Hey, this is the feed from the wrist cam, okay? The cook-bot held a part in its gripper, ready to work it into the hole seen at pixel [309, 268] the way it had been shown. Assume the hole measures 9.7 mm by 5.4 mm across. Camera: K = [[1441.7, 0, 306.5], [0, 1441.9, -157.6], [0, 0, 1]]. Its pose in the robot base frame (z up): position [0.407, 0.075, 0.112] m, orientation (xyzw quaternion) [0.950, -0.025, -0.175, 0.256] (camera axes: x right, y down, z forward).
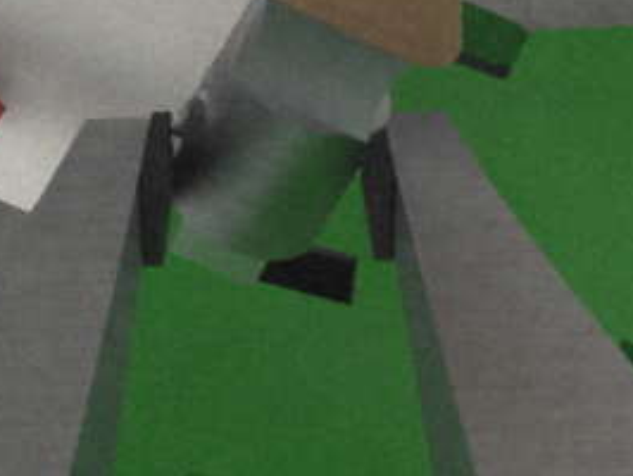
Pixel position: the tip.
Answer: x=216, y=252
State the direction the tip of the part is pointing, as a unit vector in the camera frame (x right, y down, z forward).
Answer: [-0.34, 0.74, 0.58]
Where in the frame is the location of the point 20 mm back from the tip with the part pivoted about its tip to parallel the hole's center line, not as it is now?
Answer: x=209, y=88
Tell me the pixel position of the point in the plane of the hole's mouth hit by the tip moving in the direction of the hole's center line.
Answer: x=219, y=312
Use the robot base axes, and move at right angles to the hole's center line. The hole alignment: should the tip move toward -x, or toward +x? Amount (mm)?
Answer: 6.4 mm +x
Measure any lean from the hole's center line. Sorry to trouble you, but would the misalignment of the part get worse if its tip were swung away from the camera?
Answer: Yes
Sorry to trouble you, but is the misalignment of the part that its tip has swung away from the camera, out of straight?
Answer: Yes
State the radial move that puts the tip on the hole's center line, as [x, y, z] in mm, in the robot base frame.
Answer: [6.4, -1.0, -7.9]
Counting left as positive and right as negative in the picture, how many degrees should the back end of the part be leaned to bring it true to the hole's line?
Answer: 19.6°
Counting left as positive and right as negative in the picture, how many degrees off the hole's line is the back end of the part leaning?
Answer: -19.6°
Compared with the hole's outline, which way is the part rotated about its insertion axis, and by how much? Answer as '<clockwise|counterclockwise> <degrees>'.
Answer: counterclockwise 4.9
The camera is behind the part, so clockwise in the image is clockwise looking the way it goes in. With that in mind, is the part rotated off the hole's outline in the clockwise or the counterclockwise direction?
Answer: It's rotated off in the counterclockwise direction.
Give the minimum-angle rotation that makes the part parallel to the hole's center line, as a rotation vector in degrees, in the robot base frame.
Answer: [1, 0, 21]
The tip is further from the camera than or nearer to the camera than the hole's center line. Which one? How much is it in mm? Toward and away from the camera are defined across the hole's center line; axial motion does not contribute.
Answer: 5.1 mm nearer
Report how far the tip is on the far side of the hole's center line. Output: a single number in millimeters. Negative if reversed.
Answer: -5.1
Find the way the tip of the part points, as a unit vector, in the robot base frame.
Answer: [-0.49, -0.87, 0.01]
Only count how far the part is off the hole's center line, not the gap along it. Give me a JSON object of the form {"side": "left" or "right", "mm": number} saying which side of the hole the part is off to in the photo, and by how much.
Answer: {"side": "left", "mm": 8.9}
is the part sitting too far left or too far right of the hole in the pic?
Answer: too far left
